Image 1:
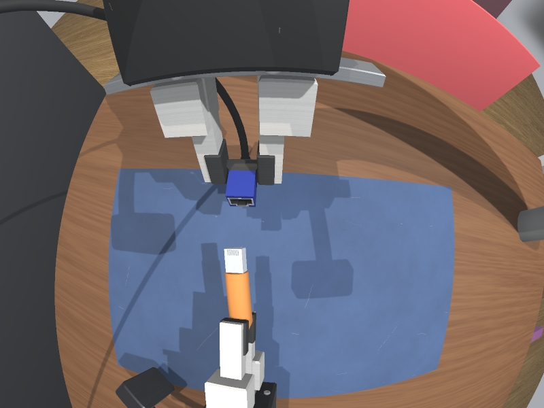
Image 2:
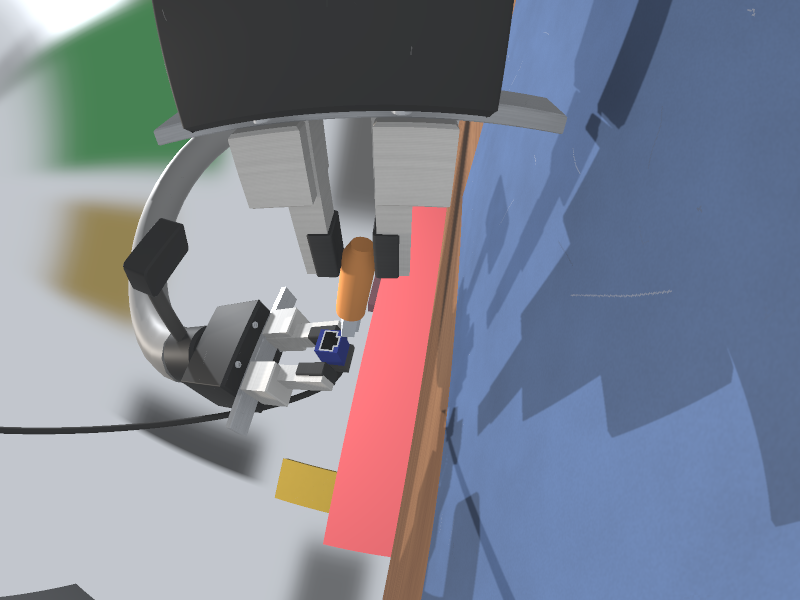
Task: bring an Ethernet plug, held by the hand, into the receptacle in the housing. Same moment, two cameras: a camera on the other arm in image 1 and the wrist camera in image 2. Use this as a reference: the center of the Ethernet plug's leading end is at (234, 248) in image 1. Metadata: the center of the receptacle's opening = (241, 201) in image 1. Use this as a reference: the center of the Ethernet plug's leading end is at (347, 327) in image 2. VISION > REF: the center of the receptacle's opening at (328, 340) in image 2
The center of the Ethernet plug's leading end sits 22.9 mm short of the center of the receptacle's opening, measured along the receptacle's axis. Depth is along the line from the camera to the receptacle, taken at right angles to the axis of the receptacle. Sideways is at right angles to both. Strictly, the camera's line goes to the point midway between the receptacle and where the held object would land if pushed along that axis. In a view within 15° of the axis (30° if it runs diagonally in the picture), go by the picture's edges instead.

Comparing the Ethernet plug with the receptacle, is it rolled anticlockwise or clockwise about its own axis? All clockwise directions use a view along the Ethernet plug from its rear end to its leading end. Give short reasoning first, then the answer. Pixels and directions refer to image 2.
Across its leading end, its midline runs from (338, 327) to (355, 328)
Matched to the receptacle, that would run from (339, 325) to (355, 330)
So it's rolled about 15° anticlockwise
Answer: anticlockwise

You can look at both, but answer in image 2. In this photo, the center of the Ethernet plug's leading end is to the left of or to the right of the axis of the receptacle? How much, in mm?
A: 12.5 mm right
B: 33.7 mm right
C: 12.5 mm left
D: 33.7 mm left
A

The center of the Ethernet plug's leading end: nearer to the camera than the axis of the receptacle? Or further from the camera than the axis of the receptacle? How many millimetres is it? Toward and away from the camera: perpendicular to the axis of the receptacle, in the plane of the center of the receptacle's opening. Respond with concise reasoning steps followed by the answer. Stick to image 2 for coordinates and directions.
Image 2: leading end at (347, 327), receptacle at (328, 340)
Image 1: leading end at (234, 248), receptacle at (241, 201)
Let g be the gap along the axis, d the offset away from image 2's camera, and s the offset to the right in image 2
s ≈ 12.5 mm
In image 2 it looks 1.1 mm out along the axis: 0.61 g + 0.79 d - 0.04 s = 1.1
In image 1 it looks 28.8 mm out along the axis: 0.92 g - 0.28 d + 0.27 s = 28.8
Solving: g = 22.9 mm, d = -15.6 mm
Answer: nearer, 15.6 mm

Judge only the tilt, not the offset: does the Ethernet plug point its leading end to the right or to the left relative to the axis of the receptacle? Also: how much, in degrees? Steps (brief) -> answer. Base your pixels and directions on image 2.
Leading end at (347, 327)
50 mm back along its center line: (360, 255)
If it were straight, that would be at (317, 256)
The difference has a component of 38.6 px to the right
At about 2.49 px/mm, that's 38.6 / 2.49 = 15.5 mm
Its rear end leans asin(15.5 / 50) = 18° that way, so its leading end points to the left
Answer: left, 18°
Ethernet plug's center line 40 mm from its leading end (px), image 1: (239, 308)
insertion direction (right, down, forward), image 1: [0.02, -0.91, 0.41]
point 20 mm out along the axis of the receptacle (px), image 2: (318, 321)
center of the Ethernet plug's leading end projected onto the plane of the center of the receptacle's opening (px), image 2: (357, 350)
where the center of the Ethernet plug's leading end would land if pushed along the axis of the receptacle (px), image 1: (237, 213)
